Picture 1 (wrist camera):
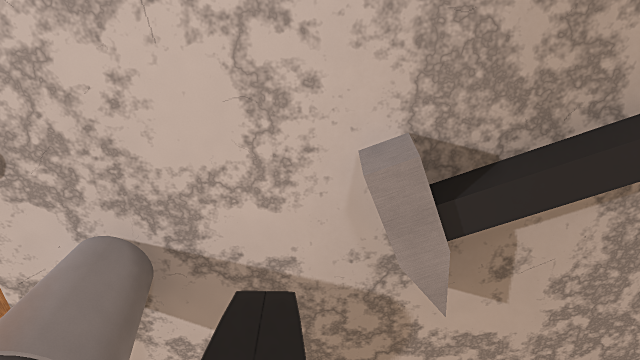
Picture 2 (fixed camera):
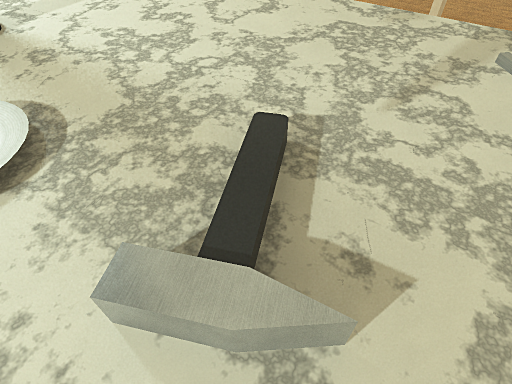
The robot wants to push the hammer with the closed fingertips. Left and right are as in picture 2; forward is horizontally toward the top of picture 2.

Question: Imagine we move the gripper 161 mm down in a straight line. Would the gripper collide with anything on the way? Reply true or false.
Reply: true
